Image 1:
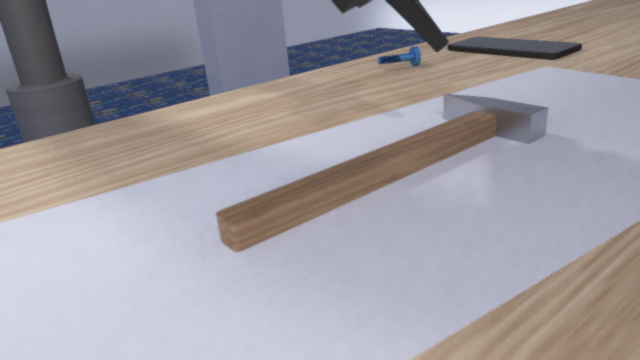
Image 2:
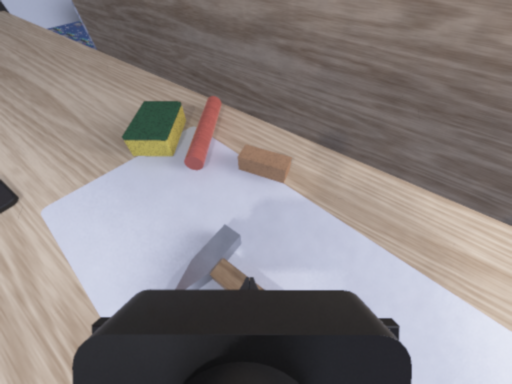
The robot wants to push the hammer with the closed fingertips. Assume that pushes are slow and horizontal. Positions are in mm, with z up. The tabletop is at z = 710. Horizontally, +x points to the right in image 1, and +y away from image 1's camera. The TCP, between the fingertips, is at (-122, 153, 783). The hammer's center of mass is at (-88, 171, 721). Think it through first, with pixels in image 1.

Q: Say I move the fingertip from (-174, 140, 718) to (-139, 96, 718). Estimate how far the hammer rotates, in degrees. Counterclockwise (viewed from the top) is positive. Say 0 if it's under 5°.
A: Center of mass: (481, 123)
Path: (373, 150) to (435, 171)
Looking along the push, its line passes 86 mm right of the center of mass.
Pushing on the right turns it counterclockwise.
Answer: 23
